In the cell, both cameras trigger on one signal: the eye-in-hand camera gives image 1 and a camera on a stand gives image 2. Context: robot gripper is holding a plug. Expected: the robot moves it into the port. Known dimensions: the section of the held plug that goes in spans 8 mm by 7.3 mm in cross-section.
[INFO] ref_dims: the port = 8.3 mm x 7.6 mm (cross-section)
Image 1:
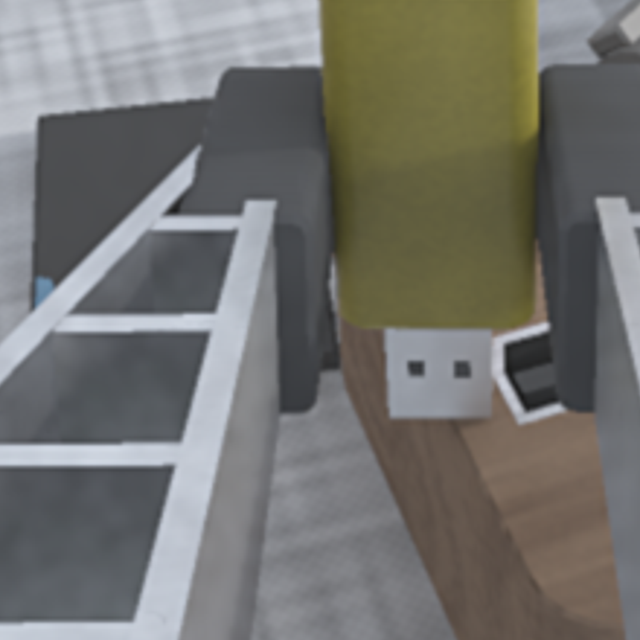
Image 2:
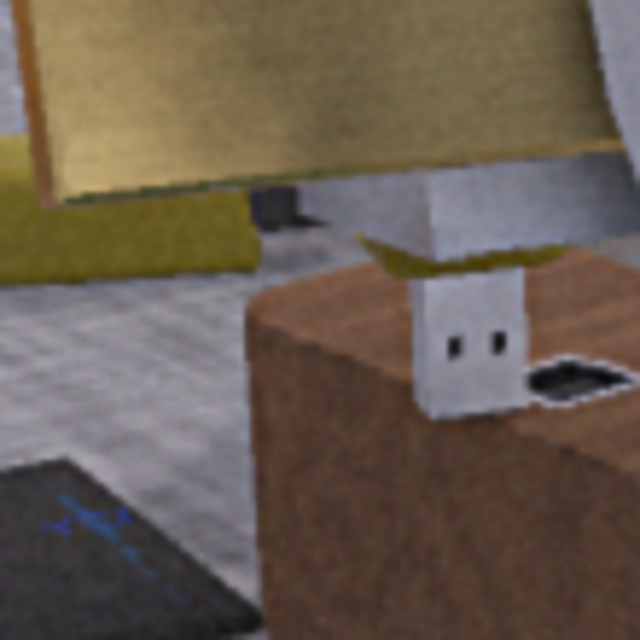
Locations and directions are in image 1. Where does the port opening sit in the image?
[555, 366]
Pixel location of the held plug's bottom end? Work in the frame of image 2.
[466, 400]
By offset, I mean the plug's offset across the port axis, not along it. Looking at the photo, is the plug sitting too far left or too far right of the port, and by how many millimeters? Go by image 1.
Too far left, 9.0 mm
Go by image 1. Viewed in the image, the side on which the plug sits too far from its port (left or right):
Left
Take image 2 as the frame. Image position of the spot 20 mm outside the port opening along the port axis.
[560, 131]
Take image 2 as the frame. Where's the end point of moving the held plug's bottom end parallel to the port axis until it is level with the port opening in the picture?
[466, 402]
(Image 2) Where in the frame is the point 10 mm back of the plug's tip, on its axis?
[462, 276]
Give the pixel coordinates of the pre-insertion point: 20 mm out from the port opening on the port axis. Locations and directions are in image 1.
[558, 180]
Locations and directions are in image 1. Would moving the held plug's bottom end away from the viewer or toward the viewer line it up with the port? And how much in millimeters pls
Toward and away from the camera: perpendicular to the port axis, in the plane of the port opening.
2.1 mm away
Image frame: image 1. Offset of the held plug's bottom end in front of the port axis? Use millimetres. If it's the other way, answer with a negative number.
2.1
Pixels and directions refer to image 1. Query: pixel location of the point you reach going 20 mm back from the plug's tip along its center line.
[436, 197]
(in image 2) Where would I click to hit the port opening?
[567, 380]
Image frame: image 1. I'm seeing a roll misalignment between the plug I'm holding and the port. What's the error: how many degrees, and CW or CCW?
22° CW
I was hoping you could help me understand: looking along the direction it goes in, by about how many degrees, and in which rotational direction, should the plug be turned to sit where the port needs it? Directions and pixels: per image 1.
22° counterclockwise
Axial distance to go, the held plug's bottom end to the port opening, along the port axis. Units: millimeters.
0.1 mm
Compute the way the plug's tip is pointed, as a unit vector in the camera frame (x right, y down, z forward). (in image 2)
[0.01, 0.84, 0.54]
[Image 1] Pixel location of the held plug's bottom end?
[442, 384]
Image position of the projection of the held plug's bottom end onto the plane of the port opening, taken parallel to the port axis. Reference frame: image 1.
[442, 385]
